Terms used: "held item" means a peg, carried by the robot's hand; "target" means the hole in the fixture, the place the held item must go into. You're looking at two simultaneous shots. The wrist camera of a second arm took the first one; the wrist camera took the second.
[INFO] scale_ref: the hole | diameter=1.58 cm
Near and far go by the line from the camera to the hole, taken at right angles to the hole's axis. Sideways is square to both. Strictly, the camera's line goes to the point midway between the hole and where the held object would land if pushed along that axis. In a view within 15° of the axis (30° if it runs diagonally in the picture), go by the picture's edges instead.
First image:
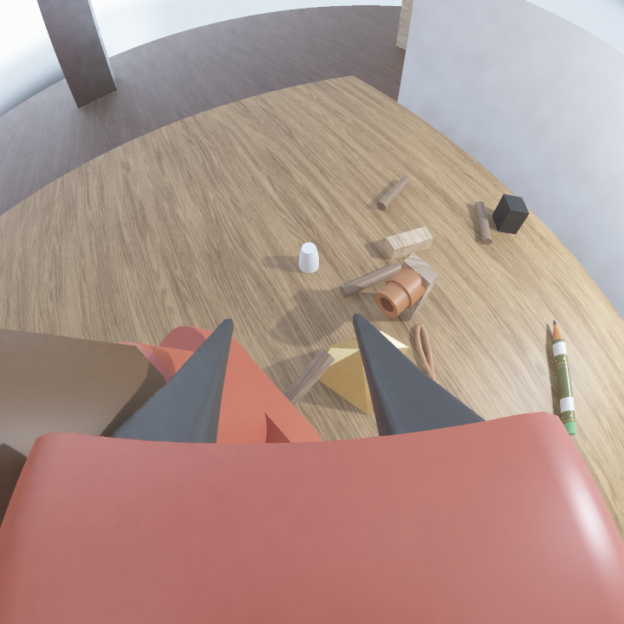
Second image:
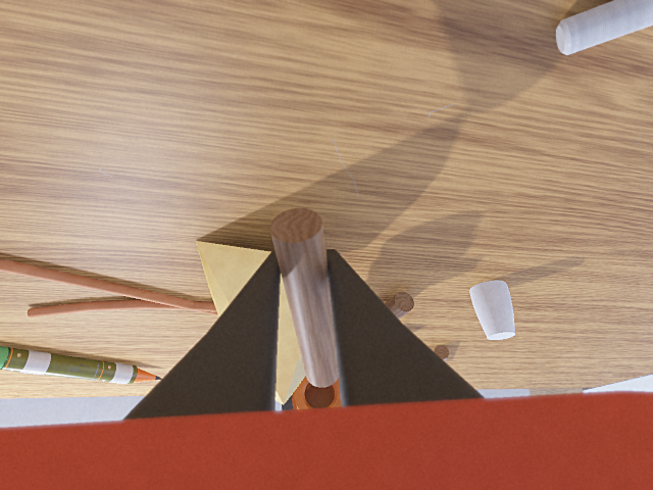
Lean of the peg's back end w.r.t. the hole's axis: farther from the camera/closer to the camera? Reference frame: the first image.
farther
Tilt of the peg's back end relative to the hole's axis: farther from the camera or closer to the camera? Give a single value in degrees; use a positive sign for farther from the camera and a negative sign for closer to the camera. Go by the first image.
15
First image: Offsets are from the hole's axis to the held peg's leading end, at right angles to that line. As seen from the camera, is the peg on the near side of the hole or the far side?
near
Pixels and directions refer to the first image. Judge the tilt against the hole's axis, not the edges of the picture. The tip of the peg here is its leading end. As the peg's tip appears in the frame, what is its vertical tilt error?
Tip tilted up
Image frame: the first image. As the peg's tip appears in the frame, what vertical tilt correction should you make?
Tip tilted down
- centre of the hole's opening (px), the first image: (385, 305)
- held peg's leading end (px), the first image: (328, 353)
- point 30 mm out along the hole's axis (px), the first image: (362, 326)
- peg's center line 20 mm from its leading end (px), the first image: (312, 373)
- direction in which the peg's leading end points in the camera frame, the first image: [0.65, -0.76, 0.08]
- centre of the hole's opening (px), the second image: (319, 393)
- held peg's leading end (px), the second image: (322, 371)
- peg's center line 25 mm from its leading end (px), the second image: (315, 333)
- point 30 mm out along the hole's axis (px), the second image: (320, 381)
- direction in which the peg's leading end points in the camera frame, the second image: [0.08, 0.71, 0.70]
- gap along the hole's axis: 67.5 mm
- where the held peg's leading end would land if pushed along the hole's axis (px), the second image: (320, 399)
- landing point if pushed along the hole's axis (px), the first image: (386, 303)
